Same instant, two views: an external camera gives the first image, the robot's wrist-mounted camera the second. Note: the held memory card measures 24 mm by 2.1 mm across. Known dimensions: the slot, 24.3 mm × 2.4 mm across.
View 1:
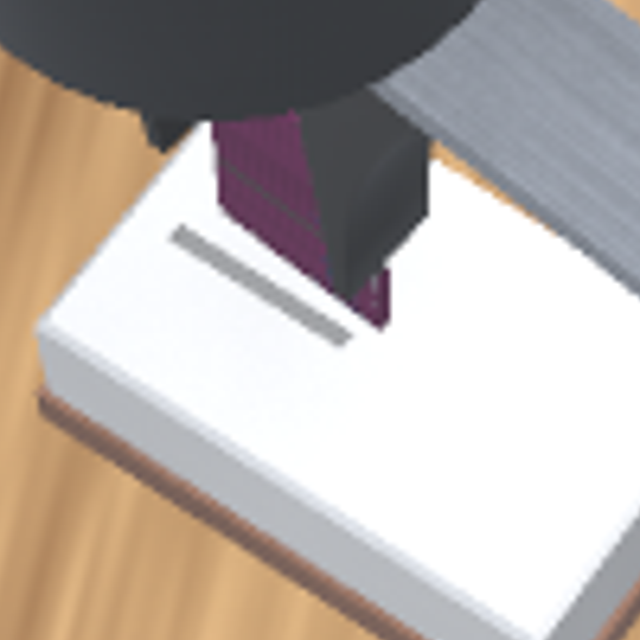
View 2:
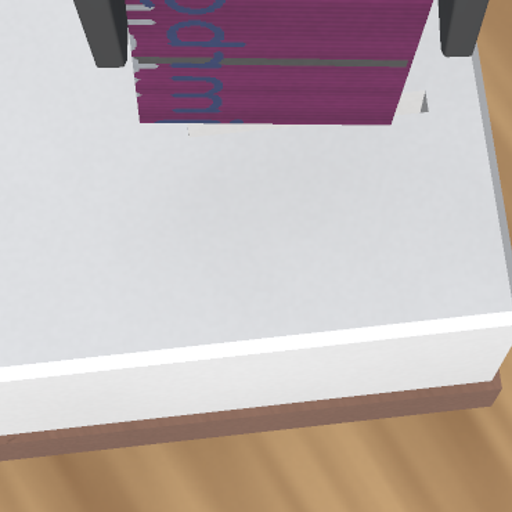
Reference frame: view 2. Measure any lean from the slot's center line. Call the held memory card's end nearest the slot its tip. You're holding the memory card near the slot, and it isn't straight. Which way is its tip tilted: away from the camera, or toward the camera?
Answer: away

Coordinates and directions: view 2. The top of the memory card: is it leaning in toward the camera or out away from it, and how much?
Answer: In toward the camera, 5 degrees

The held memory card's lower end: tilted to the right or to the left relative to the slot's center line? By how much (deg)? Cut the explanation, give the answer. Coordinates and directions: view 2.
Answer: 3 degrees left

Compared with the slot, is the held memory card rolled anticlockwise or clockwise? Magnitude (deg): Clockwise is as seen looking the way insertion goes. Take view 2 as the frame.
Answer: 6 degrees clockwise

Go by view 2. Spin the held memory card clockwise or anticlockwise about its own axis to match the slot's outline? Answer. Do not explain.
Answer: Anticlockwise

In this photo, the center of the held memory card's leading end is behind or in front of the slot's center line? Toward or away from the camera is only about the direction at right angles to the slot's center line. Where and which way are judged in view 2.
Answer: In front

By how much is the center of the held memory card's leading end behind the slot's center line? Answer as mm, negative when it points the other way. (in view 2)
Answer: -3.5
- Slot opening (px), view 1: [260, 286]
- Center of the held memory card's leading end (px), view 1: [305, 265]
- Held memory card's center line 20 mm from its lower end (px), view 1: [297, 169]
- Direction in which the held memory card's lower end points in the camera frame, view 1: [0.02, 0.60, 0.80]
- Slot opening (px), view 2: [307, 113]
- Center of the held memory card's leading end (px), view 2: [265, 114]
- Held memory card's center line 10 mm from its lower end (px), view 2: [271, 61]
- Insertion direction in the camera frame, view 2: [0.00, 0.20, 0.98]
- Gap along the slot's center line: 5.6 mm
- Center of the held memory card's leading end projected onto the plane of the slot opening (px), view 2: [265, 144]
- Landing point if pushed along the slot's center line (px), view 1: [308, 287]
